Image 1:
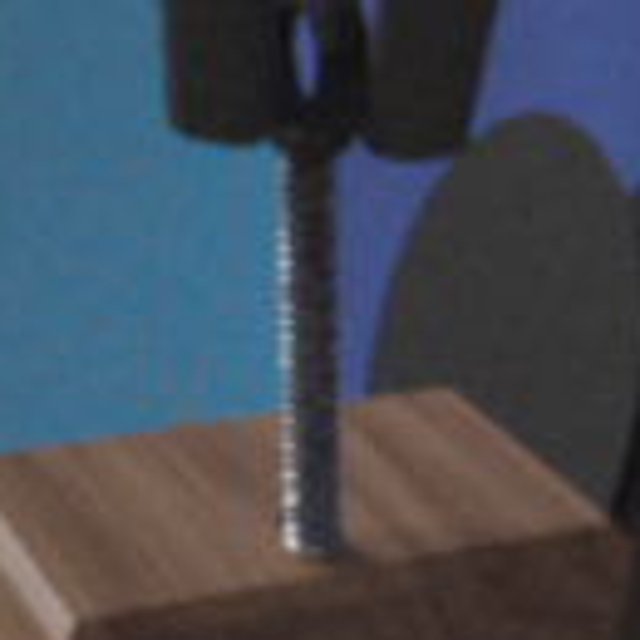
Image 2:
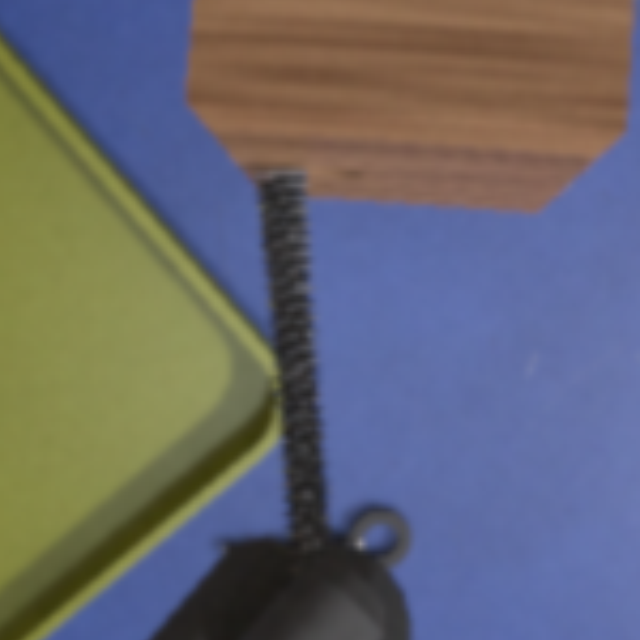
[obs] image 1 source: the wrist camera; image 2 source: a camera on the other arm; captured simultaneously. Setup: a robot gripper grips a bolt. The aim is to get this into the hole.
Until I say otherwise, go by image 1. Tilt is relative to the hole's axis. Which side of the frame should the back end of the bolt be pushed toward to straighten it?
Right
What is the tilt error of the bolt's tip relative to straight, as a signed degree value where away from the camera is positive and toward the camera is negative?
-7°
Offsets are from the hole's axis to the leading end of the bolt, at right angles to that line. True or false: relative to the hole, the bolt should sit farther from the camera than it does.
True
